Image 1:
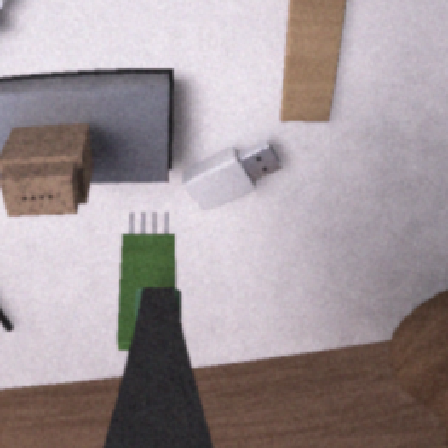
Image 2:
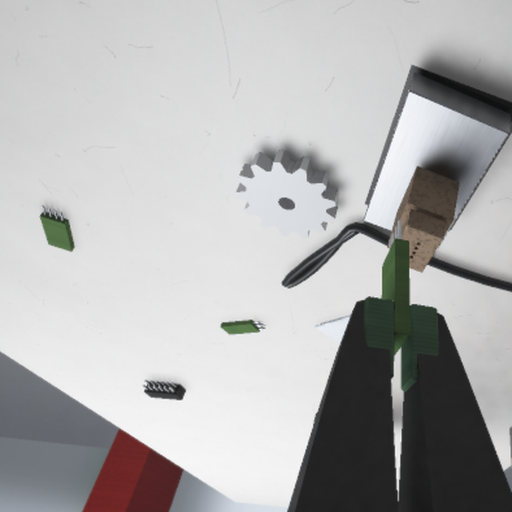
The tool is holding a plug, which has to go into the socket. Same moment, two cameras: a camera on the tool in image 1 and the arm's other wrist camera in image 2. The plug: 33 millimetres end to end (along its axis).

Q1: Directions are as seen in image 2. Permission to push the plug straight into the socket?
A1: No. Swing the plug's tail end 11 degrees left and 3 degrees towards the camera, pivoting on its leading end. Shift the plug 7.2 mm right and 33.3 mm away from the camera. Then push it straight in.
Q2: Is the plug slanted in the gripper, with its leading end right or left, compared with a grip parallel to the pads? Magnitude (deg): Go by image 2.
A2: 0 degrees
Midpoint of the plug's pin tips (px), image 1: (149, 213)
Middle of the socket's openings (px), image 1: (37, 197)
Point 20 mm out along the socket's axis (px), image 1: (24, 243)
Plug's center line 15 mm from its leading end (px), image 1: (148, 268)
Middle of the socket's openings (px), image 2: (415, 250)
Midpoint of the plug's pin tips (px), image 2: (395, 231)
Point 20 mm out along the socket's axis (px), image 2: (405, 294)
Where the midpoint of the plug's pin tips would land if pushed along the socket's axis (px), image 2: (411, 170)
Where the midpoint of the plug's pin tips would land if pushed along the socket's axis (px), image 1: (149, 155)
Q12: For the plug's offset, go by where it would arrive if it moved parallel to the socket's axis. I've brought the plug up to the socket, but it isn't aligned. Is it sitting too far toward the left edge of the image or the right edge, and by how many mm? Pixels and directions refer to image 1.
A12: The right edge, 28.0 mm
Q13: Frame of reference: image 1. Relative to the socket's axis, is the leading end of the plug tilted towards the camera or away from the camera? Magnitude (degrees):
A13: Towards, 11 degrees
